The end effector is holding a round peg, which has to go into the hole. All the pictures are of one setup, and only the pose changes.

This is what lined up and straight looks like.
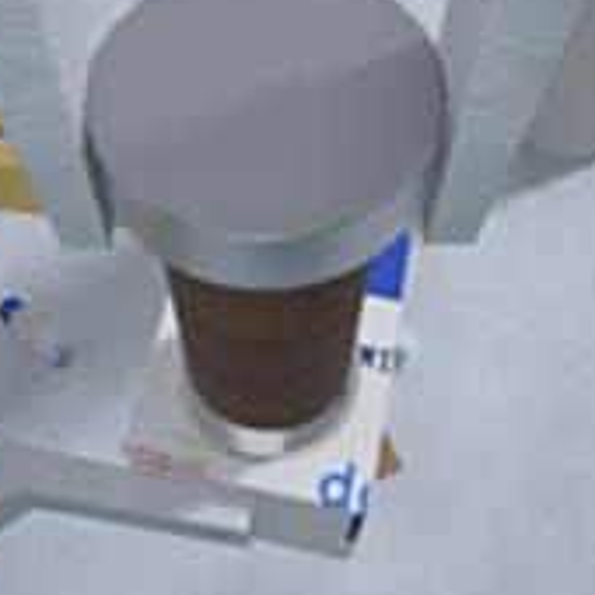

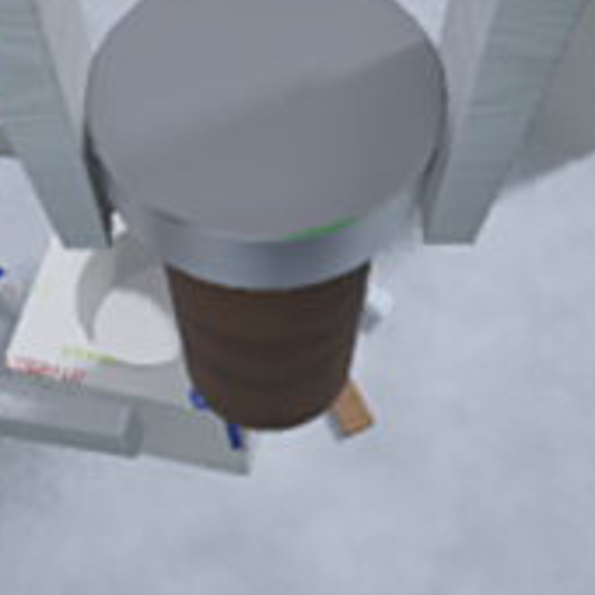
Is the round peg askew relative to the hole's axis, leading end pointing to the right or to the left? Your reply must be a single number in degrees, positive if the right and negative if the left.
-2
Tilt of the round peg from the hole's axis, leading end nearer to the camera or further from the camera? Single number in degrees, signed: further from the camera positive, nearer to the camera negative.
0
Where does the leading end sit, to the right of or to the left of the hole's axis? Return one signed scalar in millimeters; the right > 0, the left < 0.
+18.8
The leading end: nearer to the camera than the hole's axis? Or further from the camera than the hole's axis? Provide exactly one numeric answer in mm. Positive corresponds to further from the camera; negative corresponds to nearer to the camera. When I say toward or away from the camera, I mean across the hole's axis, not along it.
-20.7
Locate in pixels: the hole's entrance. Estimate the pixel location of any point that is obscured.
(149, 286)
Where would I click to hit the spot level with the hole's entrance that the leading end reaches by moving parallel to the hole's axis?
(269, 359)

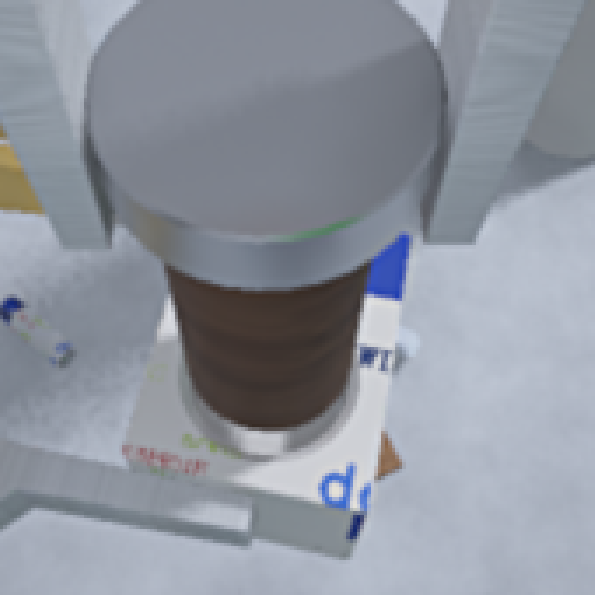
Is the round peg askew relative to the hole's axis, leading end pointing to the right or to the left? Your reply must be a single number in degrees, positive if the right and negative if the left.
0
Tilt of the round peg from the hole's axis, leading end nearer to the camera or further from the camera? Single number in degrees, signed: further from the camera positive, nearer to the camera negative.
0
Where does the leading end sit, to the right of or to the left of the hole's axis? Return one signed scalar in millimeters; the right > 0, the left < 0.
0.0
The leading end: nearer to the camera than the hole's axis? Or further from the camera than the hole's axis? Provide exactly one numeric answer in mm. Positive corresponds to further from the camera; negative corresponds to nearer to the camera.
+0.1
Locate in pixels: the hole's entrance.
(269, 371)
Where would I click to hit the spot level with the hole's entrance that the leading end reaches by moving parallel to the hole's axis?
(269, 371)

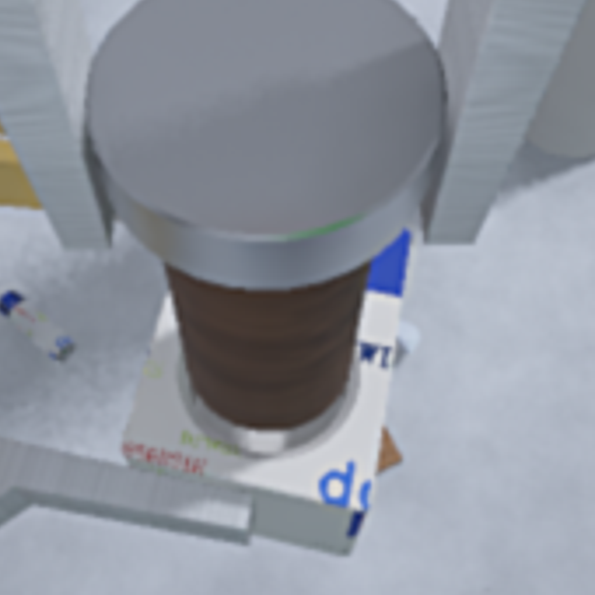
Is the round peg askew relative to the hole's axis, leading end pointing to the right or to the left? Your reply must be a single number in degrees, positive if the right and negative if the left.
0
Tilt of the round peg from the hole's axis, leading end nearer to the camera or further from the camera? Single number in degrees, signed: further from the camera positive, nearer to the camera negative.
0
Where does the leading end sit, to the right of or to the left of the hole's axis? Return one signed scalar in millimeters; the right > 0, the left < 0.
0.0
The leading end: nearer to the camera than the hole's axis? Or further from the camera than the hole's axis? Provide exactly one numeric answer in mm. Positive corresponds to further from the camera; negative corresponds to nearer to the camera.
0.0
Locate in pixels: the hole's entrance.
(268, 368)
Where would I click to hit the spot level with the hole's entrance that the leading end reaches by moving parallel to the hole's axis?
(268, 368)

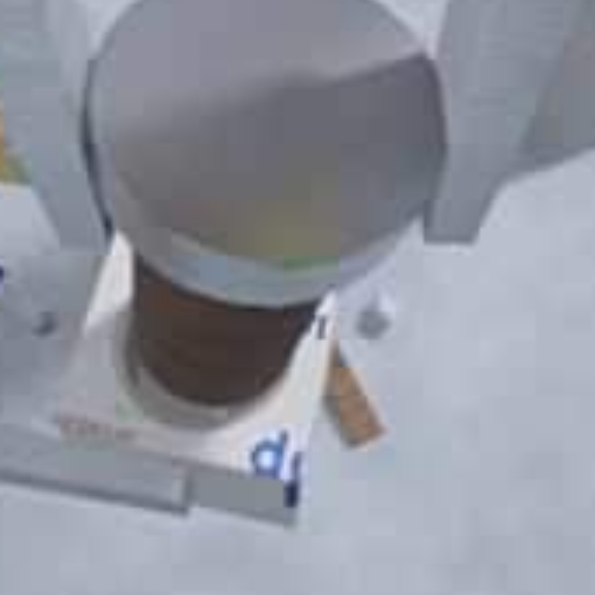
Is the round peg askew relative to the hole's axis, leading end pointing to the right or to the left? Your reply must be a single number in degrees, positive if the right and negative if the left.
-8
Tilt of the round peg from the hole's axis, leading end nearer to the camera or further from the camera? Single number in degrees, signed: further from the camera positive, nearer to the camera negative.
+5
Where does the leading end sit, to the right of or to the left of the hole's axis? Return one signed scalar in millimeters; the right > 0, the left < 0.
+2.3
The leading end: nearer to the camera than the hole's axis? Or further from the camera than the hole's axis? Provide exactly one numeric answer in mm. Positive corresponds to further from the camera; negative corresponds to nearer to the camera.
+0.7
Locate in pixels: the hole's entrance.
(204, 339)
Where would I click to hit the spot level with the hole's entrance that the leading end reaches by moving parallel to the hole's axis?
(215, 333)

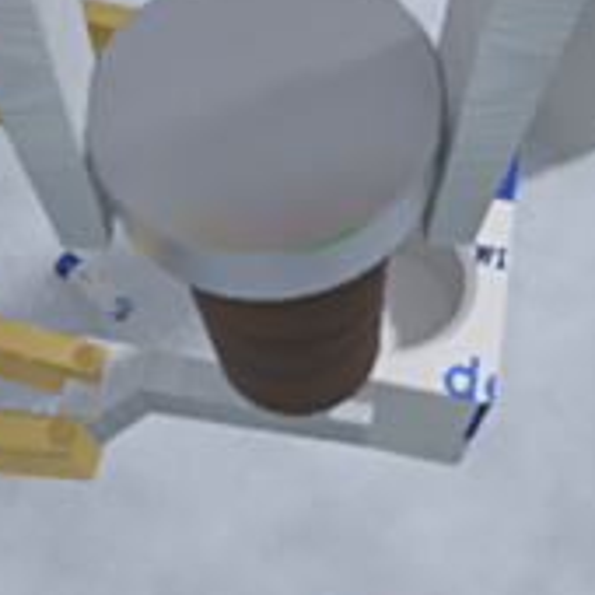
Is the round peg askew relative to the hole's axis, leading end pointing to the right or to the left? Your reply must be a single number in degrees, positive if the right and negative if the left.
+2
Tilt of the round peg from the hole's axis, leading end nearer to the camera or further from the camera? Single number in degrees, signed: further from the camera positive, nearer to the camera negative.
+2
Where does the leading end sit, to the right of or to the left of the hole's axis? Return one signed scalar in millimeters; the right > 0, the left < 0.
-15.3
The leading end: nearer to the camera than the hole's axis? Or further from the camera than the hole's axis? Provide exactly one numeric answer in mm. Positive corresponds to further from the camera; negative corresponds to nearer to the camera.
-15.7
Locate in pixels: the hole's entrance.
(385, 271)
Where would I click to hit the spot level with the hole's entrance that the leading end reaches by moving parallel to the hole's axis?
(297, 339)

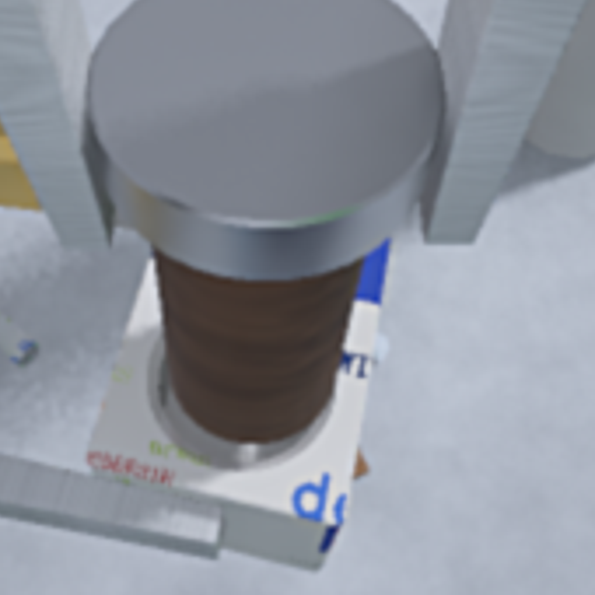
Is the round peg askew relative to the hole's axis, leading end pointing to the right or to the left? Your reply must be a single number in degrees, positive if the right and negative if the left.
0
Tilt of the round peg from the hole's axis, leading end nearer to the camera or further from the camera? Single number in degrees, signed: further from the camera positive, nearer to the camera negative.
-3
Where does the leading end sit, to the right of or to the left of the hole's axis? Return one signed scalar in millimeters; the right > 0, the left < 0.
+1.9
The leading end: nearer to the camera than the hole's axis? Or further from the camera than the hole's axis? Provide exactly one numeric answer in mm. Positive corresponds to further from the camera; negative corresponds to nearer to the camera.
+1.1
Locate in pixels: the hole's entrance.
(241, 376)
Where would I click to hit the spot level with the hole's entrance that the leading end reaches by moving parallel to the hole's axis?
(252, 371)

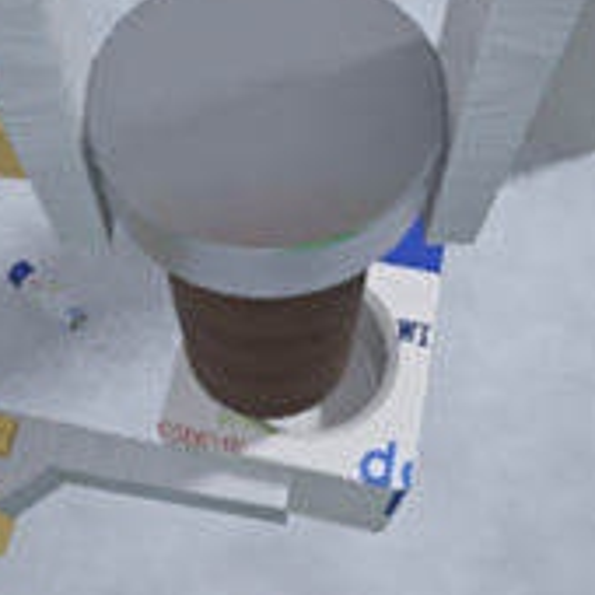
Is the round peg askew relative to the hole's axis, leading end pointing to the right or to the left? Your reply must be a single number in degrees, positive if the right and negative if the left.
0
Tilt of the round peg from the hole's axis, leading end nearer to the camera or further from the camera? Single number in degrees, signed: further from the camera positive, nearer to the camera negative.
0
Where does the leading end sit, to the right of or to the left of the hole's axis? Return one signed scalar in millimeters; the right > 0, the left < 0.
-7.0
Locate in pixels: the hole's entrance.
(306, 347)
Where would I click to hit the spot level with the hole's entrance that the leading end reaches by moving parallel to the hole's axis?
(268, 346)
